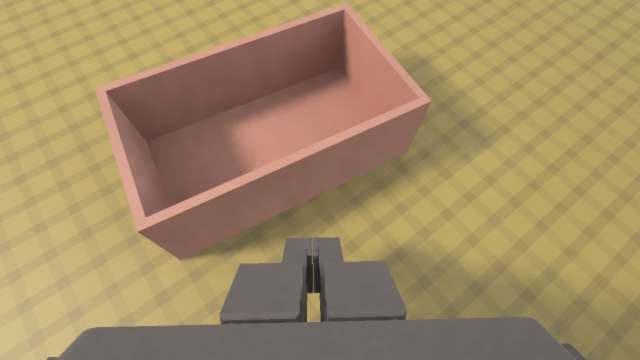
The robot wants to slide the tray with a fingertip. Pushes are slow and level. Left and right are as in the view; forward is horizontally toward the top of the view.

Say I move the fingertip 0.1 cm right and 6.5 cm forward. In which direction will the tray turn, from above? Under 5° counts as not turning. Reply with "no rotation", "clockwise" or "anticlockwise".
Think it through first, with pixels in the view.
The push goes from (312, 255) to (315, 120).
In the view, it goes mostly up.
The center of mass is at (270, 130). Projected to the push's height, it's at (266, 111).
The push's line passes right of the center of mass.
Pushing up, right of the center of mass, turns it counterclockwise.
Answer: anticlockwise

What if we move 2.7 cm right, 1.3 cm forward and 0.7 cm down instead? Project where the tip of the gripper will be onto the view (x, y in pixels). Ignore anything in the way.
(375, 229)

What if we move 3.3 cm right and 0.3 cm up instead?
(399, 253)

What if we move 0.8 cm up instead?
(312, 250)

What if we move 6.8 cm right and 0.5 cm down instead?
(481, 259)

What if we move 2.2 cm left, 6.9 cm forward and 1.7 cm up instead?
(263, 88)
